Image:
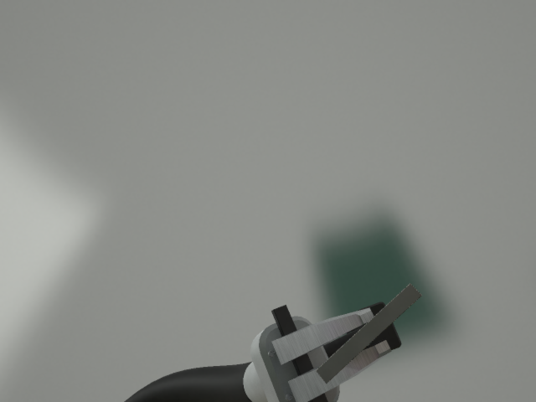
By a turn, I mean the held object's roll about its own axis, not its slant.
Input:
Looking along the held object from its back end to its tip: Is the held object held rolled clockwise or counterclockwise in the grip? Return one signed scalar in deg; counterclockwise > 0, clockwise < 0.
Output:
-16

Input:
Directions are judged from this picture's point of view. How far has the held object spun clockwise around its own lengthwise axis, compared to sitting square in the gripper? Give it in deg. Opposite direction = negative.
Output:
-16

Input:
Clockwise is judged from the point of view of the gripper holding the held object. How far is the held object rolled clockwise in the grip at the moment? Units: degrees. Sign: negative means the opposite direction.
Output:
16

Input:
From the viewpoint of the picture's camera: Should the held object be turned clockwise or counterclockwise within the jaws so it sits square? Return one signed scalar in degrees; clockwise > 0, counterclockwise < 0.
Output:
16
